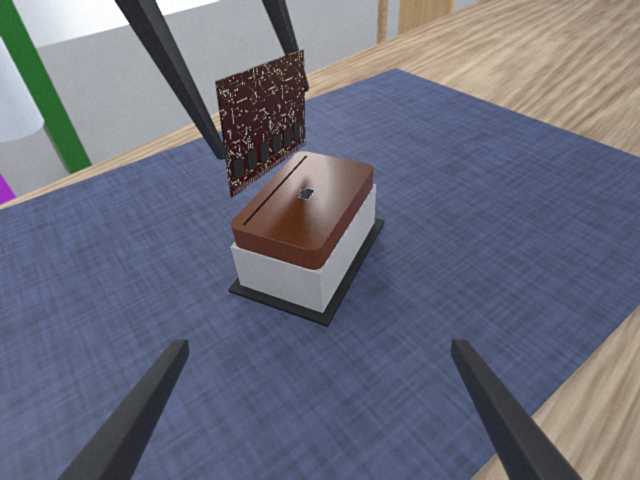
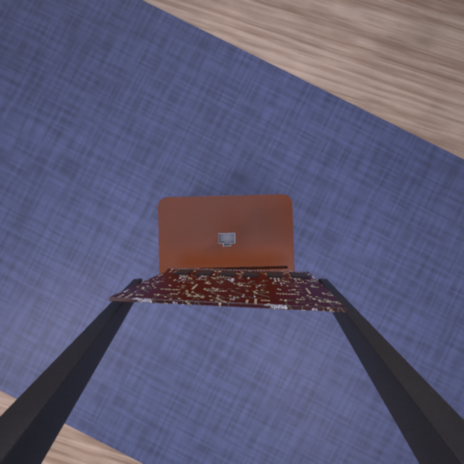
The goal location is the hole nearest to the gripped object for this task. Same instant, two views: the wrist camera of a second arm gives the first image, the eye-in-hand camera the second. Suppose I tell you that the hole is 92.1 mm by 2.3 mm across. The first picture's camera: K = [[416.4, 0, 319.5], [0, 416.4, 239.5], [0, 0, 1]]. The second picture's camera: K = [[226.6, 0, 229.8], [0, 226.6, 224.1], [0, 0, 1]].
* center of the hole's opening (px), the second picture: x=227, y=268
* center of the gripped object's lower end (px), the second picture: x=237, y=270
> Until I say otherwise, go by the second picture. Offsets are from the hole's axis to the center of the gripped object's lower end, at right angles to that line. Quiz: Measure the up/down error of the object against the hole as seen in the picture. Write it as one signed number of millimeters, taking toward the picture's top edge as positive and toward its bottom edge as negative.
+2.4 mm
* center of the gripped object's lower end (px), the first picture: x=272, y=168
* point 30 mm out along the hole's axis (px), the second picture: x=226, y=277
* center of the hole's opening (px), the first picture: x=278, y=186
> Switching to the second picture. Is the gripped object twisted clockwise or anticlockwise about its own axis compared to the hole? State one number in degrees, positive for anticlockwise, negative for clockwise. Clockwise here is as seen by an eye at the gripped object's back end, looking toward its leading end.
-1
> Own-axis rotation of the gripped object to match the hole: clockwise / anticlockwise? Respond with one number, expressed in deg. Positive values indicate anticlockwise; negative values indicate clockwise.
1
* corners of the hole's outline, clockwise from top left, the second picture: x=169, y=268, x=285, y=265, x=285, y=268, x=169, y=271
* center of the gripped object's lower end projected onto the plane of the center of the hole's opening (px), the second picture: x=236, y=265
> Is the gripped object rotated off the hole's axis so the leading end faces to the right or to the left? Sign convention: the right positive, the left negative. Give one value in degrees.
8
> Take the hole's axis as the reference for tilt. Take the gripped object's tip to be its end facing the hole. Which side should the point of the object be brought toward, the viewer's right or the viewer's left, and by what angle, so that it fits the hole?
The viewer's left, 8°
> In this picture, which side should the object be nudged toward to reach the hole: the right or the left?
It should be nudged toward the left.
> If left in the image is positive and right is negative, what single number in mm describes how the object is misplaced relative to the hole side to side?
-7.1 mm
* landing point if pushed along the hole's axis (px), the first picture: x=276, y=192
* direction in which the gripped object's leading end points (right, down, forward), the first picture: [-0.01, 0.82, 0.57]
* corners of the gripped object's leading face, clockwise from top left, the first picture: x=232, y=195, x=302, y=146, x=304, y=146, x=234, y=196
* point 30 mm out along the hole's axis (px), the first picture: x=273, y=150
